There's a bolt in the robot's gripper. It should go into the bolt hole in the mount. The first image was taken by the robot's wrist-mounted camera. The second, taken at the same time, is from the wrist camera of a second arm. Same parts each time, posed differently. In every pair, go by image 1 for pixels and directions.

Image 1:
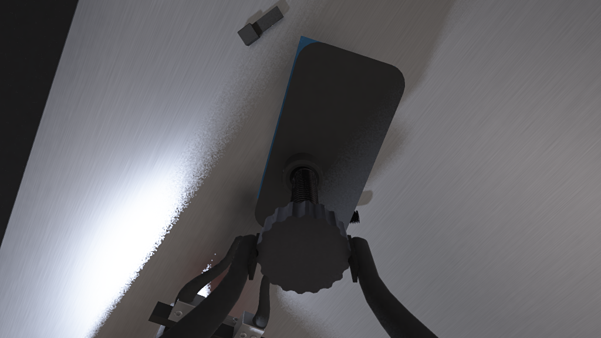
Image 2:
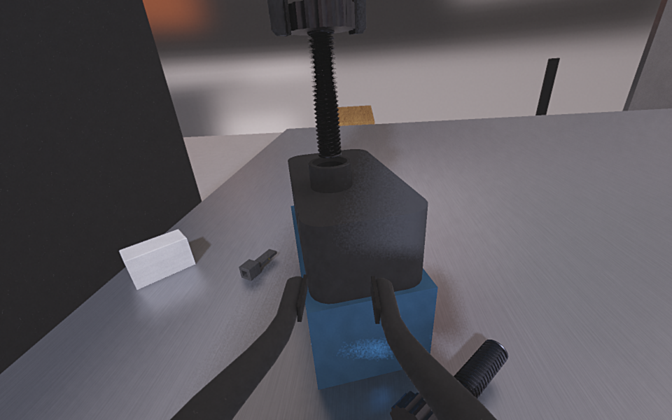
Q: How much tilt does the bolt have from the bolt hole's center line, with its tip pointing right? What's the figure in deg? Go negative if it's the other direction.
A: 0.0

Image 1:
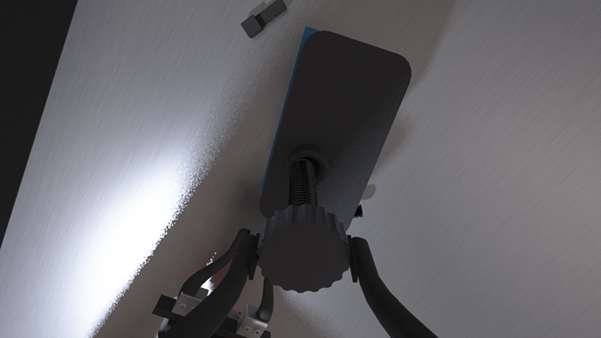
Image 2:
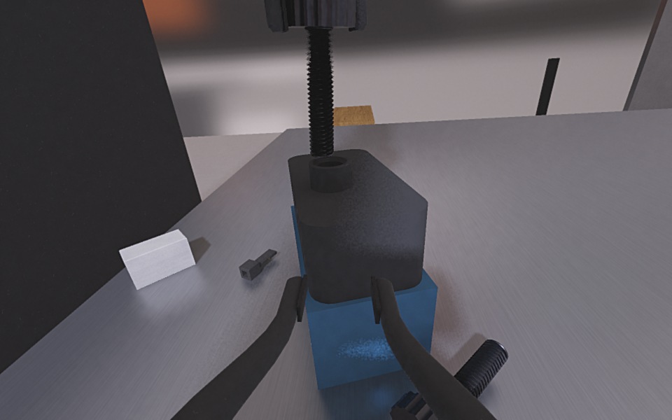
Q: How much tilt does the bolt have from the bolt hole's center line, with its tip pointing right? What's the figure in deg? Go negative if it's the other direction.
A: -1.4
